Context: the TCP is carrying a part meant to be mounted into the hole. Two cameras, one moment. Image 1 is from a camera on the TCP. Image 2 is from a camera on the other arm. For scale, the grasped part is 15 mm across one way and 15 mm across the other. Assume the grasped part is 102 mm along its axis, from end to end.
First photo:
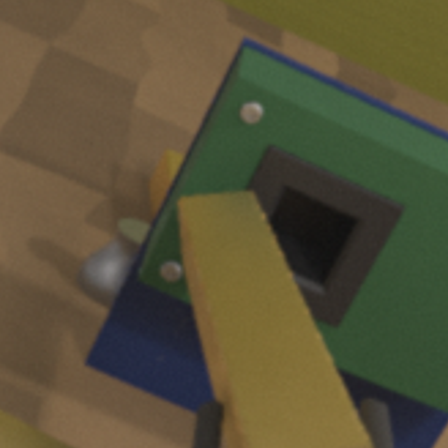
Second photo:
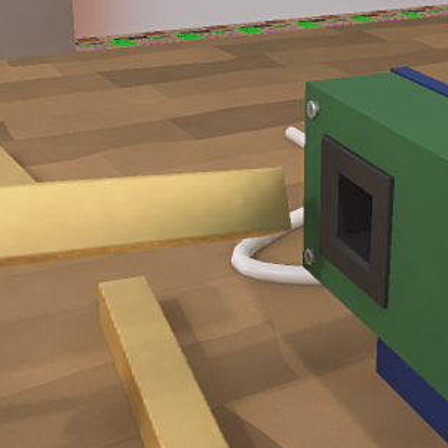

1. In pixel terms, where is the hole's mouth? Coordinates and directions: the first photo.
[304, 240]
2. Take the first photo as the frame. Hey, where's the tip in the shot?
[218, 230]
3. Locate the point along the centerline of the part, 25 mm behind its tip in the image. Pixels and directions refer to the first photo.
[234, 275]
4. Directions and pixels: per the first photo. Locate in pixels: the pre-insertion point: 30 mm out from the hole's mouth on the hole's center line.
[304, 305]
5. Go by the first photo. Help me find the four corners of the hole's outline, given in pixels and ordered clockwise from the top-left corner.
[285, 190], [358, 223], [322, 288], [250, 257]
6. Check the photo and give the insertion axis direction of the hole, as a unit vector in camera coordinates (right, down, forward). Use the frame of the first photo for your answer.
[0.01, -0.22, 0.98]
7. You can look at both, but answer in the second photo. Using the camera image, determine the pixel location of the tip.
[270, 202]
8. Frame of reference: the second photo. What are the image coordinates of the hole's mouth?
[350, 219]
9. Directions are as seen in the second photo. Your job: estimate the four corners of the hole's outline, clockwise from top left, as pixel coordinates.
[334, 173], [369, 198], [367, 267], [332, 238]
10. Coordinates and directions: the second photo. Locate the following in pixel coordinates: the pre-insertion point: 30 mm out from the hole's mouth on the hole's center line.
[228, 243]
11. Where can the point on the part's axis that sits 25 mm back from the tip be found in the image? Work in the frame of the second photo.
[176, 211]
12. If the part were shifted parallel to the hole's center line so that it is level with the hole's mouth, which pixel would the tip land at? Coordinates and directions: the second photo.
[314, 194]
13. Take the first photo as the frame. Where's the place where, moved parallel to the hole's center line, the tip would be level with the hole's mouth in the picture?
[222, 207]
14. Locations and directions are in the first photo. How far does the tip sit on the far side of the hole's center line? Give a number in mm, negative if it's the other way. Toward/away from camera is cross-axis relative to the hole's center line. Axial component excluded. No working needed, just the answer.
-6
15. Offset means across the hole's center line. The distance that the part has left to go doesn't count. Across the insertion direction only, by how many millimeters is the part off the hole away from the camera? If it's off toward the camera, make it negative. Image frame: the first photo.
-6 mm
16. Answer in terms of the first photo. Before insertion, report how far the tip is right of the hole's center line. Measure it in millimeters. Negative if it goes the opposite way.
-17
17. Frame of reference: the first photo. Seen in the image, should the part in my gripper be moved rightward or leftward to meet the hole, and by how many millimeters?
Rightward, 17 mm
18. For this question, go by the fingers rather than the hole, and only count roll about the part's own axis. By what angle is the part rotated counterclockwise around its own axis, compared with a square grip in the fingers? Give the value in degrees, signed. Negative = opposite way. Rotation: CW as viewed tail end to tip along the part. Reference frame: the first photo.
3
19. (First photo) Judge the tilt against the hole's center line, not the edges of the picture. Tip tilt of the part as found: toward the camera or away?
As found, the tip is tilted 5° away from the camera.
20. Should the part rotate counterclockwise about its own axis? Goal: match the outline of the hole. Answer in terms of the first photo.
No
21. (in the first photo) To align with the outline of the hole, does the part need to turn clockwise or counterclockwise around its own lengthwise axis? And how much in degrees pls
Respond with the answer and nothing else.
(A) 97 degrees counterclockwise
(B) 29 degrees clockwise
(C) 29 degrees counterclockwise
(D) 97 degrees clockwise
B
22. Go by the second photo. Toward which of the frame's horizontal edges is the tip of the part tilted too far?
Toward the bottom edge
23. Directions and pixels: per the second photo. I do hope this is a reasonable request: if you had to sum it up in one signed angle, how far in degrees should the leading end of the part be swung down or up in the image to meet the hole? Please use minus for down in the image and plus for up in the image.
+4°
